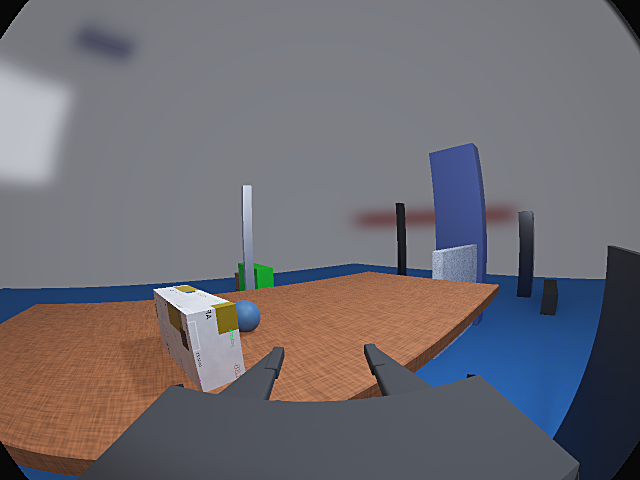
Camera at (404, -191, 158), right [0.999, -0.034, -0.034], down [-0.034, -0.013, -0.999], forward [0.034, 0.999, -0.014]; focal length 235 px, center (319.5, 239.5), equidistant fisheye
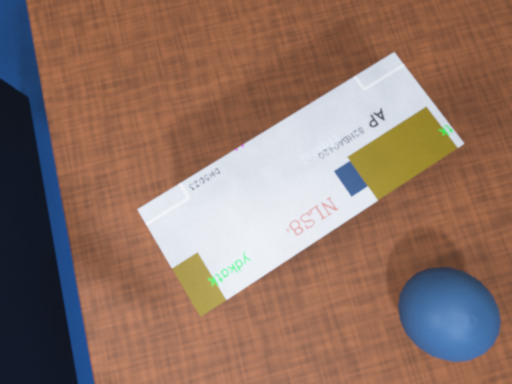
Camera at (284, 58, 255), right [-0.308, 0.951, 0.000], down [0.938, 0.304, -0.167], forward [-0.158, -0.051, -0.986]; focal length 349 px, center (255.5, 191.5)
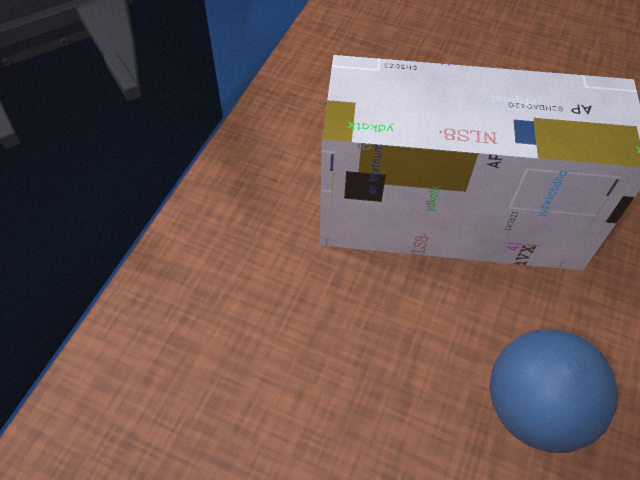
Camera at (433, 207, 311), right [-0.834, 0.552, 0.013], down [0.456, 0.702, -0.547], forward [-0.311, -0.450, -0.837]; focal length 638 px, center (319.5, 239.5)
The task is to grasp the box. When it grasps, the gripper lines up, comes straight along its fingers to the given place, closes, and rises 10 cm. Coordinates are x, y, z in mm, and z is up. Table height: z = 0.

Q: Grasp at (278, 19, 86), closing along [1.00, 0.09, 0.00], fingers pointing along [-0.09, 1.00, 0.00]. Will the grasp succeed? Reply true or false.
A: false
